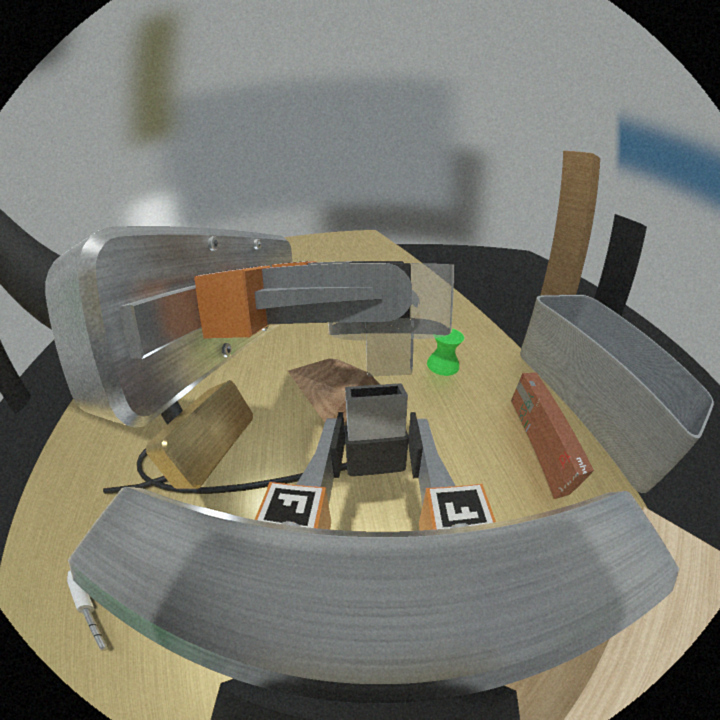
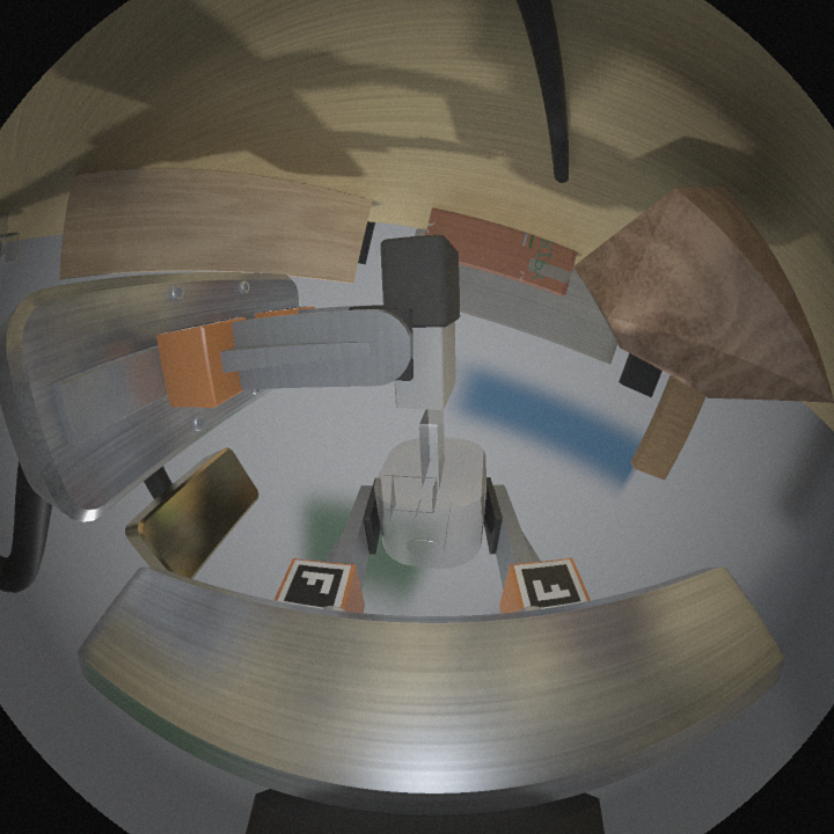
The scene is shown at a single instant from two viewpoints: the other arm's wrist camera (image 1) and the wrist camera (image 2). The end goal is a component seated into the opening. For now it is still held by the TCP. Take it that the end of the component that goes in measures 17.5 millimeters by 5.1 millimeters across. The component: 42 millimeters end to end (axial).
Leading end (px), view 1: (389,373)
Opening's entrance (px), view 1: (375,391)
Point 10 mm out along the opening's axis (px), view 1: (375,368)
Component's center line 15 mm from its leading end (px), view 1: (389,336)
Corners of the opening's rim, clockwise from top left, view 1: (350,388), (397,385), (401,394), (351,397)
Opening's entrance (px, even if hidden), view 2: (429,393)
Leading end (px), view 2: (432,413)
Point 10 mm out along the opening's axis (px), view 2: (429,427)
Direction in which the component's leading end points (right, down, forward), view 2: [-0.05, -0.93, -0.36]
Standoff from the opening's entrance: 7.8 mm
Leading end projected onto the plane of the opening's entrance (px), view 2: (431,388)
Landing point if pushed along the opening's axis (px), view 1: (388,390)

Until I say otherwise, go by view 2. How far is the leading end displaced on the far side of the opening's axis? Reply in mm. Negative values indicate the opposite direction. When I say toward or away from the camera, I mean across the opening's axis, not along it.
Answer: +5.3

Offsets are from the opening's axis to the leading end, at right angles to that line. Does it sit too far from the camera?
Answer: Yes.

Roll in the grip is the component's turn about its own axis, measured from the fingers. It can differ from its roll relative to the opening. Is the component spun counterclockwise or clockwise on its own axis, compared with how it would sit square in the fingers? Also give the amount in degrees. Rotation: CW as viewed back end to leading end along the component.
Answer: Counterclockwise, 8°

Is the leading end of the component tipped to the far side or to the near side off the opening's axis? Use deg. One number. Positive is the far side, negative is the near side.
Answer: 0

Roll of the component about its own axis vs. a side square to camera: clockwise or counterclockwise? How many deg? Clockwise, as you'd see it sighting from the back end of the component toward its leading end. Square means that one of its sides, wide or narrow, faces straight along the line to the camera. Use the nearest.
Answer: Counterclockwise, 8°

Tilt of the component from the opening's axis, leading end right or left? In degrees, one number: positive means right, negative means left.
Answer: -1

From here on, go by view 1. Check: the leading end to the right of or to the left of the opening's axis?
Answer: Right

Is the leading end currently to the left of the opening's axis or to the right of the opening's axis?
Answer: Right
